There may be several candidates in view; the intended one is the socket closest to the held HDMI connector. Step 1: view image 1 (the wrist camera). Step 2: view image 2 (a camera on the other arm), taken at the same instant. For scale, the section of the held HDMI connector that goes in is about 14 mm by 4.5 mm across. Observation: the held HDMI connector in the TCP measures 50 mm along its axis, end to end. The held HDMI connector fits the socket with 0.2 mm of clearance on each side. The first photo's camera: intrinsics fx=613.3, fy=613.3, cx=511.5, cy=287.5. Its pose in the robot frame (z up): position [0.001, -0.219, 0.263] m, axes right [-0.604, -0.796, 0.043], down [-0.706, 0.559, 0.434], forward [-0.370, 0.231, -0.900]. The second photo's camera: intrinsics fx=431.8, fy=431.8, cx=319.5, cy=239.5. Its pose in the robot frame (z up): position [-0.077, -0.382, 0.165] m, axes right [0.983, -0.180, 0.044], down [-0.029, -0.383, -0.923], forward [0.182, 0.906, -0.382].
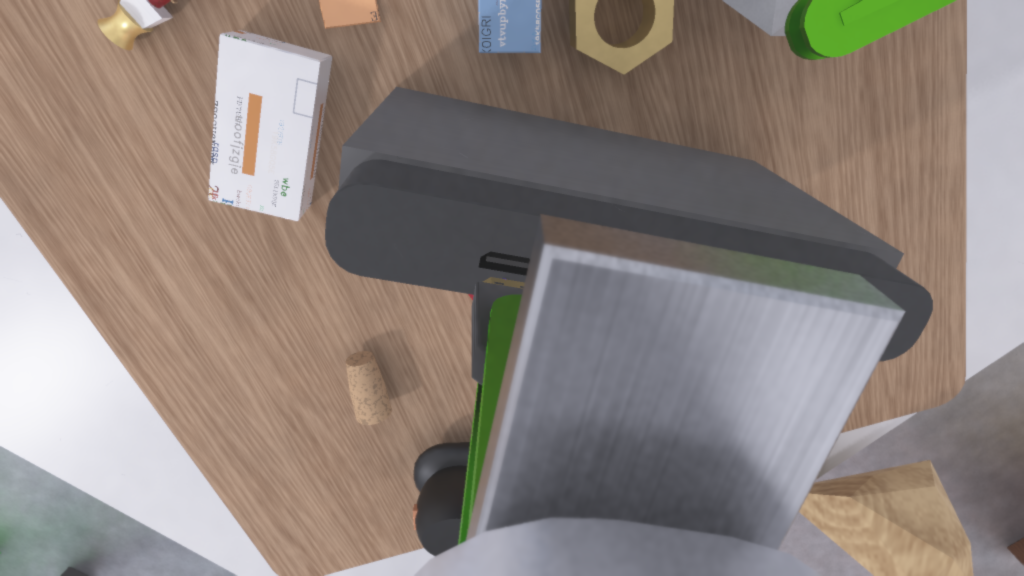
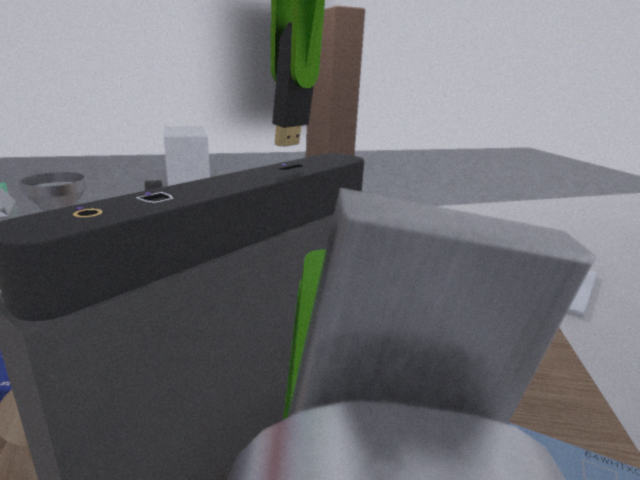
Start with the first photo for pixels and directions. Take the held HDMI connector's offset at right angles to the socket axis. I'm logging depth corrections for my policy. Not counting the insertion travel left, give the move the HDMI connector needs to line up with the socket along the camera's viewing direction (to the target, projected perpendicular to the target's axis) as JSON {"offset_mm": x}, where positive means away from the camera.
{"offset_mm": -2.2}
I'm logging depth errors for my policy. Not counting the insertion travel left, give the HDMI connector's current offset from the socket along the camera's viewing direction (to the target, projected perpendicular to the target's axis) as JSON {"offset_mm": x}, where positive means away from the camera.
{"offset_mm": 2.2}
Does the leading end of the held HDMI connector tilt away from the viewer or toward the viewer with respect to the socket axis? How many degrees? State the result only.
7° away
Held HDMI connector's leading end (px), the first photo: (509, 288)
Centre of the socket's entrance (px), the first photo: (507, 263)
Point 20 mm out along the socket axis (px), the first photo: (511, 298)
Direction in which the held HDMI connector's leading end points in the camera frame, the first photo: [-0.06, -0.32, 0.95]
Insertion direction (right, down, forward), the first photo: [-0.04, -0.43, 0.90]
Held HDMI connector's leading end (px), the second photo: (288, 144)
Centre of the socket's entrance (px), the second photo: (292, 167)
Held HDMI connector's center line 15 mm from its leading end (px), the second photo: (292, 111)
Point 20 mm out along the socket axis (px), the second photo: (292, 122)
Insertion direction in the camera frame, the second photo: [-0.04, 0.92, 0.38]
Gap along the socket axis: 10.2 mm
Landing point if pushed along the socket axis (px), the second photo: (288, 166)
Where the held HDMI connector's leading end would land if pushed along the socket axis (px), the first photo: (507, 271)
